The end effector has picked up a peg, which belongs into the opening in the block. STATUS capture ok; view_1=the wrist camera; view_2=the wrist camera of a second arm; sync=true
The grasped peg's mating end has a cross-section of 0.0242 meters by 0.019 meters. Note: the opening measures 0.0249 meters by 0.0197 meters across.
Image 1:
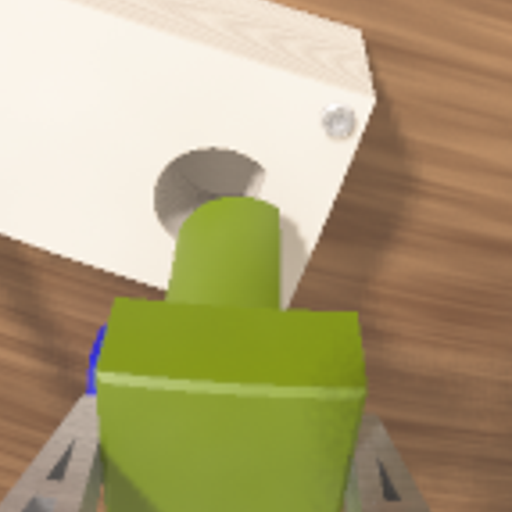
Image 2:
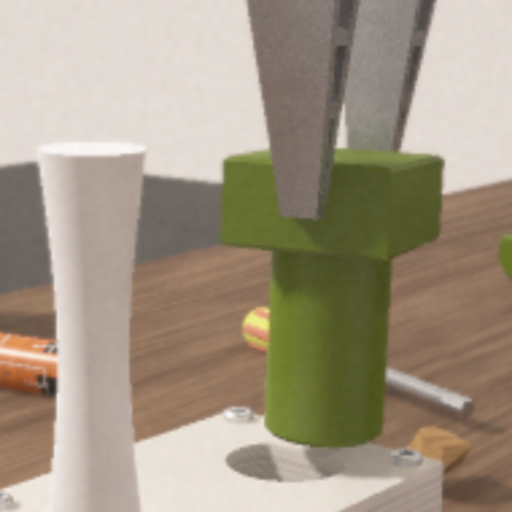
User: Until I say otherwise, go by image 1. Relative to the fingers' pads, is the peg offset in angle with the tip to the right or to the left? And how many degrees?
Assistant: 0 degrees

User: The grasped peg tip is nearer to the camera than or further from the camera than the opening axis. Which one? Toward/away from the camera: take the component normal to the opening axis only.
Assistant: further

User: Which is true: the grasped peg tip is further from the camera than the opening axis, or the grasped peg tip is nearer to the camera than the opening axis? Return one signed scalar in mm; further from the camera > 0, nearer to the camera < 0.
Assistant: 5.4

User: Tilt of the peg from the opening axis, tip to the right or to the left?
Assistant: left

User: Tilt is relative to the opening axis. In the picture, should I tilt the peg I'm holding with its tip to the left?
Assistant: No

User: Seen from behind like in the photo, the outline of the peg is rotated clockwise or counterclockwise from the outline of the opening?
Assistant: counterclockwise

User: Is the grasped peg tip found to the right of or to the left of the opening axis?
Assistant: right

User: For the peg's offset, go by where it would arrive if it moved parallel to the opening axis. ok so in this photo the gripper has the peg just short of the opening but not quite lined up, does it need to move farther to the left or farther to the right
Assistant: farther to the left

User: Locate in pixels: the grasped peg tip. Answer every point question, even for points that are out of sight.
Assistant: (239, 246)

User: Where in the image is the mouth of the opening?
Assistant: (216, 203)

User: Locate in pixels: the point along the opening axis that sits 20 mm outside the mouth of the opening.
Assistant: (204, 261)

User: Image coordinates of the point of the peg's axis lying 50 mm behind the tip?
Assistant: (227, 437)

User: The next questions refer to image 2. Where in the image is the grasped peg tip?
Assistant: (323, 432)

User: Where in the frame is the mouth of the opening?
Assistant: (285, 461)

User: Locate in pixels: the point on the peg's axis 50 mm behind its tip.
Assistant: (334, 190)

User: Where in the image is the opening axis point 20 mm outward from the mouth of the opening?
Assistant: (288, 367)

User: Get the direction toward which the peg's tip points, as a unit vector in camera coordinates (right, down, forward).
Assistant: [-0.03, 0.98, 0.18]

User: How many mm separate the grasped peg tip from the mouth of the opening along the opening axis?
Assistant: 5.5 mm

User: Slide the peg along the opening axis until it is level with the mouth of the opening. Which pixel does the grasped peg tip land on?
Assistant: (322, 458)

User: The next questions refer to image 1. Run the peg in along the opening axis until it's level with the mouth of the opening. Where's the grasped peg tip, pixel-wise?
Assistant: (241, 231)

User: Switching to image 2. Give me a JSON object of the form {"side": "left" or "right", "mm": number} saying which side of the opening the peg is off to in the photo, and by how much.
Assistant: {"side": "right", "mm": 7.4}

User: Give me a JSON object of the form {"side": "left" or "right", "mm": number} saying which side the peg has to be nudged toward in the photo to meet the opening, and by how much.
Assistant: {"side": "left", "mm": 7.4}
